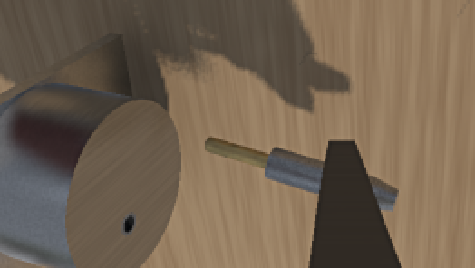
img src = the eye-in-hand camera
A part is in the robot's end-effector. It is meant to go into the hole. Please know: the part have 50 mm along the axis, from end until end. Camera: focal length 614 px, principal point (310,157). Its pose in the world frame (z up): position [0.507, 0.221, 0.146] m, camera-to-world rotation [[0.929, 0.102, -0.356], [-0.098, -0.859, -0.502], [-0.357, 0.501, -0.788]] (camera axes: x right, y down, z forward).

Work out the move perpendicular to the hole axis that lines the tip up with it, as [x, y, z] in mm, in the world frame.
[-2.3, -21.0, 14.1]

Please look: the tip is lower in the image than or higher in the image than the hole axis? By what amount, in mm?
25 mm higher

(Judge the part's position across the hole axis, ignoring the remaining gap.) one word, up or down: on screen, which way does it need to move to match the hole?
down

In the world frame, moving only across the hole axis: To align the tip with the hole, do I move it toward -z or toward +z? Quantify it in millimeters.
14 mm +z

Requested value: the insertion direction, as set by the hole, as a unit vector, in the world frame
[-0.99, 0.11, 0.00]

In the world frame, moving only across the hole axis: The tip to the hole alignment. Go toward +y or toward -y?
-y

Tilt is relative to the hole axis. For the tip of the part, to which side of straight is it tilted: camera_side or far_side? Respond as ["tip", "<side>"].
["tip", "camera_side"]

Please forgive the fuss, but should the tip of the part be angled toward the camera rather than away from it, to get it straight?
No
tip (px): (207,143)
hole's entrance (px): (128,224)
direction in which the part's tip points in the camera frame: [-0.93, -0.28, 0.23]
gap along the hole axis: 18 mm
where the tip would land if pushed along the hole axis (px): (147,130)
